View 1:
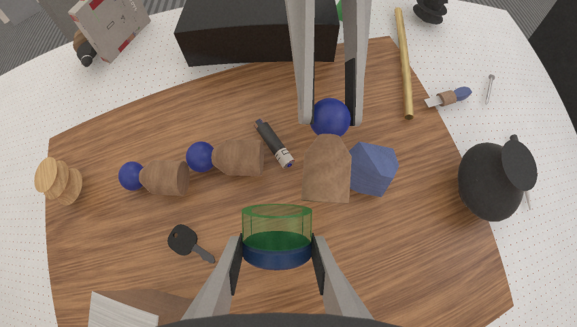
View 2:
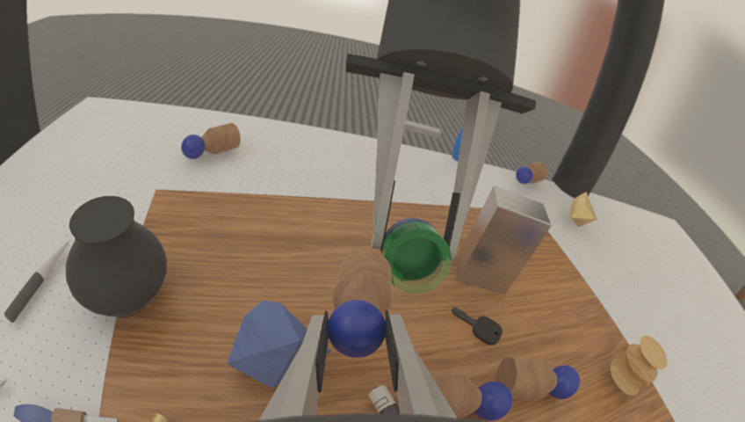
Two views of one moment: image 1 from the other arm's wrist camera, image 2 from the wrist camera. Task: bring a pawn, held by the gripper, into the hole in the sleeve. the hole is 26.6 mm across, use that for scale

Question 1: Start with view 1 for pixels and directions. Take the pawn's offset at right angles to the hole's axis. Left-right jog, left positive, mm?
24.9 mm
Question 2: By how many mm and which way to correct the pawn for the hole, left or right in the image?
24.9 mm left
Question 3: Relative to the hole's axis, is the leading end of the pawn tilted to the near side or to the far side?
near side
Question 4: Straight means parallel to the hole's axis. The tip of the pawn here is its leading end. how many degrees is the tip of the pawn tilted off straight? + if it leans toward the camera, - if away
+8.9°
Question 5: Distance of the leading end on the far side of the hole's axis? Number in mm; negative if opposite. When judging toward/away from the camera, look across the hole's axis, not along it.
+11.3
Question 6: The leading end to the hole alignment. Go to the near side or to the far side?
near side
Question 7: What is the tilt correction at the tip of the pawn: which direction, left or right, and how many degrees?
Right, 3.8°
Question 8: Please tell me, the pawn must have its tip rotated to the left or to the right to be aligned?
To the right.
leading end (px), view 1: x=324, y=202
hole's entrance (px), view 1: x=276, y=210
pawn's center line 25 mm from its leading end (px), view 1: x=327, y=156
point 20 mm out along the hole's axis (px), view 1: x=276, y=170
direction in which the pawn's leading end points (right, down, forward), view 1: [-0.08, 0.99, -0.09]
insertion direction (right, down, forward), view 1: [0.00, 1.00, 0.06]
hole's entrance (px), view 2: x=418, y=262
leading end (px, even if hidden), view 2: x=365, y=272
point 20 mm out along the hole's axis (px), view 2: x=425, y=277
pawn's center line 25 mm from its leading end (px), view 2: x=361, y=299
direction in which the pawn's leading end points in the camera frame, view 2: [0.07, -0.35, 0.93]
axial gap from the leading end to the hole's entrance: 2.3 mm
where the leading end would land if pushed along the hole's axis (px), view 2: x=365, y=270
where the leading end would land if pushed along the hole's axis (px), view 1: x=324, y=206
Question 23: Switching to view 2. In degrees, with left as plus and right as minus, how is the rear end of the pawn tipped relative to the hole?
+7.8°
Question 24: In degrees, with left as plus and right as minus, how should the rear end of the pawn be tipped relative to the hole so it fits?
-7.8°
